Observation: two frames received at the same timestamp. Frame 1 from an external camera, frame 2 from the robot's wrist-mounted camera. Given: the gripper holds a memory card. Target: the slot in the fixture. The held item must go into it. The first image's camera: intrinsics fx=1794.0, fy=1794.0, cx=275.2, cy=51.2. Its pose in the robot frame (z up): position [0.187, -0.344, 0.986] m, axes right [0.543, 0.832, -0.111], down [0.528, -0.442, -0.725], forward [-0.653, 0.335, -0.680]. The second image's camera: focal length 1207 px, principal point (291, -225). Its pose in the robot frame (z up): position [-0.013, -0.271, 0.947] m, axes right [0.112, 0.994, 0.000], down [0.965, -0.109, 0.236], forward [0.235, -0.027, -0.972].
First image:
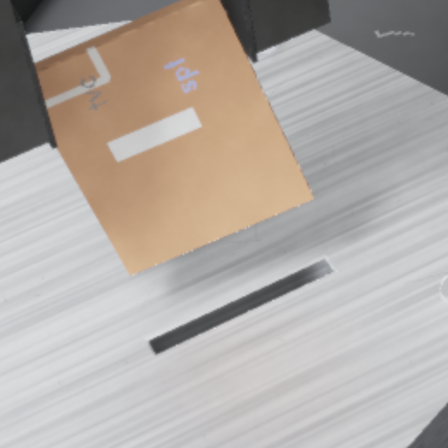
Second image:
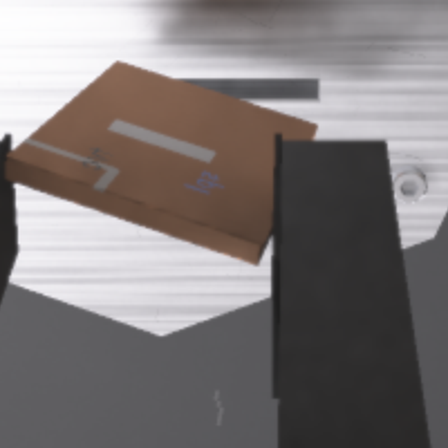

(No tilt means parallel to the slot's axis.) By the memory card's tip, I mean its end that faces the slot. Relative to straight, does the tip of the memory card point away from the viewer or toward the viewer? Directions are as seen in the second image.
away
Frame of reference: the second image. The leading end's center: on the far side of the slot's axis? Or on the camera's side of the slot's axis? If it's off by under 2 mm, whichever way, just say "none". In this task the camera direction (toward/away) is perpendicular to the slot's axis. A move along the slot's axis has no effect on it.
camera's side
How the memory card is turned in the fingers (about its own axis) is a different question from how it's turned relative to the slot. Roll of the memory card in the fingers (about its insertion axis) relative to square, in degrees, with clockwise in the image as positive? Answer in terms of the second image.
14.8°
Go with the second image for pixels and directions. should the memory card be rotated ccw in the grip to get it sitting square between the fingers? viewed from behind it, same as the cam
yes
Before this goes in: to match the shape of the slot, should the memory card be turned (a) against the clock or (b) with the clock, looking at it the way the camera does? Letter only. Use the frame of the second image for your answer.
a
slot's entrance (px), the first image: (241, 304)
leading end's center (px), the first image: (220, 233)
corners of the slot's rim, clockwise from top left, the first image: (147, 339), (324, 256), (333, 270), (155, 353)
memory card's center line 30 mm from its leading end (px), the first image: (122, 46)
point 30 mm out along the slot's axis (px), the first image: (208, 134)
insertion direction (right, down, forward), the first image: [0.11, 0.73, 0.68]
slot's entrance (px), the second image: (217, 90)
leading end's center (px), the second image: (214, 100)
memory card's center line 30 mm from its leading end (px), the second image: (135, 202)
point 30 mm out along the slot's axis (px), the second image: (198, 241)
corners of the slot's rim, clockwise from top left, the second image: (115, 80), (318, 80), (317, 99), (116, 99)
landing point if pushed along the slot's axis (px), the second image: (219, 61)
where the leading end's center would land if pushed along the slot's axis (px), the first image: (230, 282)
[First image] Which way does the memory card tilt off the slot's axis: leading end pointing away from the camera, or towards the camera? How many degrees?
towards, 8.3 deg
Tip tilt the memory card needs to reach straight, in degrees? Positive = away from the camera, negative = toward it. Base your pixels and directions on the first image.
+8.3°
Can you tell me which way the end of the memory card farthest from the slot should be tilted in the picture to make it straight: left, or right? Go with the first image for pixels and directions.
Right
